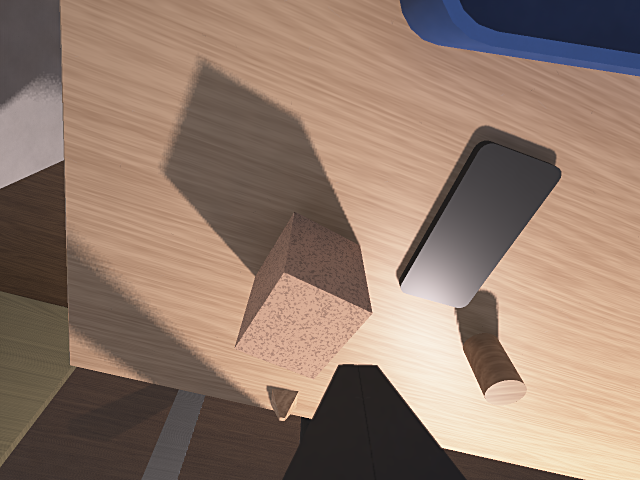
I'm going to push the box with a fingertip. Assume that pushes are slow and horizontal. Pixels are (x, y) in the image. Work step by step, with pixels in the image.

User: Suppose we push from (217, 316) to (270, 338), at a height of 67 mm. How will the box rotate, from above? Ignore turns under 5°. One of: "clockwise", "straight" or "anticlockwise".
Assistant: Center of mass: (303, 291)
Looking along the push, its line passes 36 mm right of the center of mass.
Pushing on the right turns it counterclockwise.
Answer: anticlockwise
